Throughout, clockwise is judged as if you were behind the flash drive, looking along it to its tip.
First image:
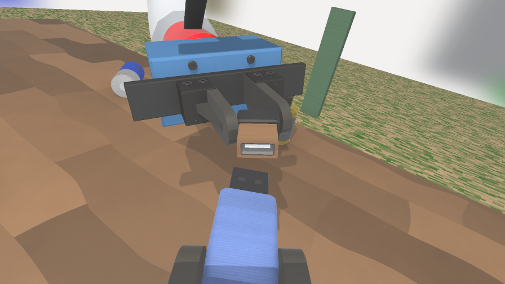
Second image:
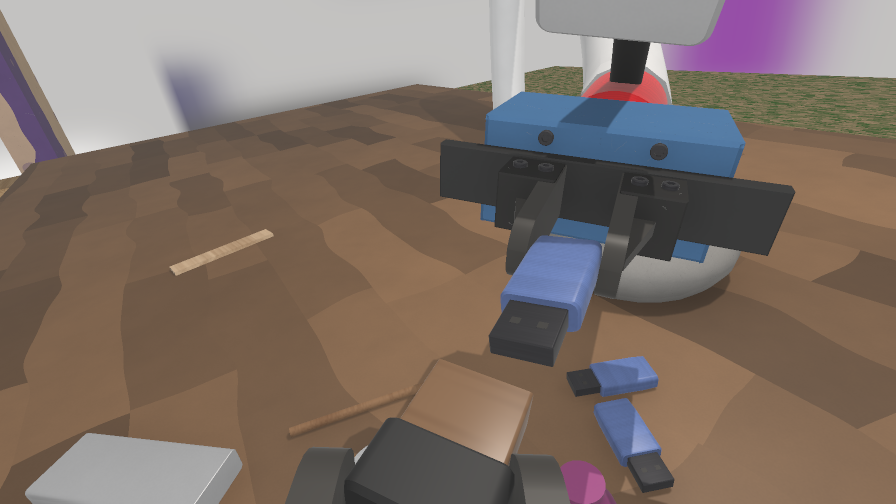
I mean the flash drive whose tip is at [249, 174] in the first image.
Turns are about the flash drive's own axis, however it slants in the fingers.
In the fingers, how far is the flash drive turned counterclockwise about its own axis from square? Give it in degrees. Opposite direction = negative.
-8

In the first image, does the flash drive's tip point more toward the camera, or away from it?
away
